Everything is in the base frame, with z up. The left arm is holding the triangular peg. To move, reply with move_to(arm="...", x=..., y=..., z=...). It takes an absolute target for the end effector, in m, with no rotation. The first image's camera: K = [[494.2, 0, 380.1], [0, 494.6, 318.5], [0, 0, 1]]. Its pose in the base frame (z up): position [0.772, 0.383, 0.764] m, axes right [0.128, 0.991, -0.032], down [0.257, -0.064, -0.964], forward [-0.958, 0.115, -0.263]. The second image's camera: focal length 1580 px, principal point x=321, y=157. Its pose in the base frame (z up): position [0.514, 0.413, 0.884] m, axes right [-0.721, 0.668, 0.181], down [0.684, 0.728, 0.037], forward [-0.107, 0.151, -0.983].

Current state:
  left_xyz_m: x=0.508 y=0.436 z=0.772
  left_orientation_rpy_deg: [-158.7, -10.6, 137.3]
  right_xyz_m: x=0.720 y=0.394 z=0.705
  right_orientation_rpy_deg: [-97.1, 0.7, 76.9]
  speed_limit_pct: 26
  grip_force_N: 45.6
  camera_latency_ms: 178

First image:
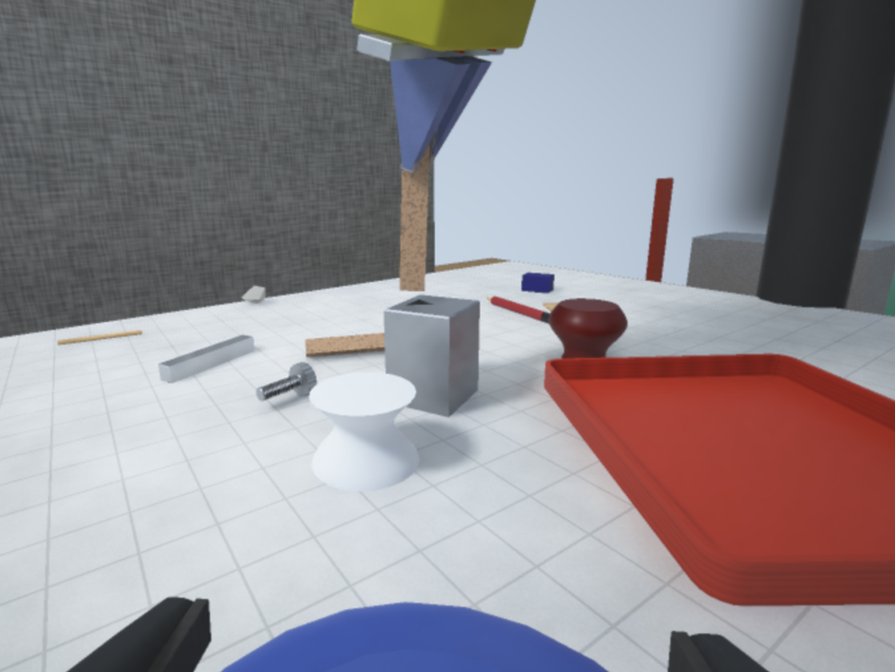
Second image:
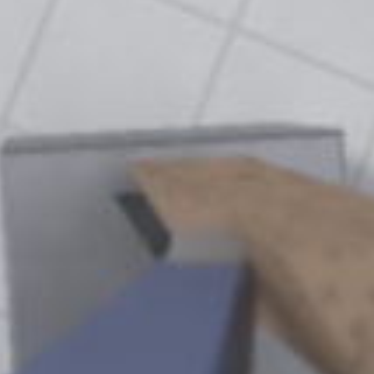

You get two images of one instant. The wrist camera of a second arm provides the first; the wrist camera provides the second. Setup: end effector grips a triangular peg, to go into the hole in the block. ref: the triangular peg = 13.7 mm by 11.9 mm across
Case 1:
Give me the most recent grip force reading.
45.6 N
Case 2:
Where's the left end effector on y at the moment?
0.436
